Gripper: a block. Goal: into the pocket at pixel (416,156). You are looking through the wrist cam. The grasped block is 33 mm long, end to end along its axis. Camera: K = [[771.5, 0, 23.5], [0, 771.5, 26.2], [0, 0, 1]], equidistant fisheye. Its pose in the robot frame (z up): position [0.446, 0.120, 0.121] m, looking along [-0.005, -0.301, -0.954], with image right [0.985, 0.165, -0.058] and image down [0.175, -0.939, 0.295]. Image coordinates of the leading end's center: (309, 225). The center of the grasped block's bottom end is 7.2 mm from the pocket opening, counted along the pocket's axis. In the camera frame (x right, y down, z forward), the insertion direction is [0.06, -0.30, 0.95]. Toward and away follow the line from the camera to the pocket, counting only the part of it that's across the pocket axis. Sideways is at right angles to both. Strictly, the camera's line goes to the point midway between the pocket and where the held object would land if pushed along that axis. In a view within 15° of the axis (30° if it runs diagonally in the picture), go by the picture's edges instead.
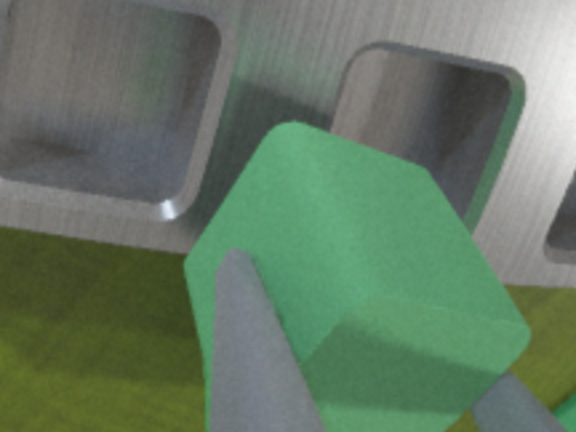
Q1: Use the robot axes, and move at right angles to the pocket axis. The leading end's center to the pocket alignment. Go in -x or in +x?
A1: +x

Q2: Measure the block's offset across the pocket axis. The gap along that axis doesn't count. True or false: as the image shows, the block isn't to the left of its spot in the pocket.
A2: False

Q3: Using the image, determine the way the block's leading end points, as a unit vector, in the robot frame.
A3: [-0.07, 0.13, -0.99]

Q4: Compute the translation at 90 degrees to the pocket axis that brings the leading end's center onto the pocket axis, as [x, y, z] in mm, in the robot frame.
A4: [17.9, 10.5, 0.0]

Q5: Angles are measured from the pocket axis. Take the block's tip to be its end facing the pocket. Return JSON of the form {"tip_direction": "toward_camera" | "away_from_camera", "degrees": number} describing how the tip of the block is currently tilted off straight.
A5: {"tip_direction": "toward_camera", "degrees": 8}

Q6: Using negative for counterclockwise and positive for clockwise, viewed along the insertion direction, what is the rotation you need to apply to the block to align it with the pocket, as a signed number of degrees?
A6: -12°

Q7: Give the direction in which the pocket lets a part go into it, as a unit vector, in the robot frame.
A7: [0.00, 0.00, -1.00]

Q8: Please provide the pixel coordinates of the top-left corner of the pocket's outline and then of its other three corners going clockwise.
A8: (361, 49), (524, 81), (458, 246), (301, 230)

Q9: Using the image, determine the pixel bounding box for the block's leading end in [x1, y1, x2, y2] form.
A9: [174, 114, 438, 313]

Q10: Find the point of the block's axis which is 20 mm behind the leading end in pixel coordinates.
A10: (350, 321)

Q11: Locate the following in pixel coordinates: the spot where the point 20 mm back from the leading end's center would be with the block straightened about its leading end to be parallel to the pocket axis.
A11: (349, 306)

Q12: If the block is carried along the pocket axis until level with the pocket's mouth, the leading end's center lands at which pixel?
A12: (297, 201)
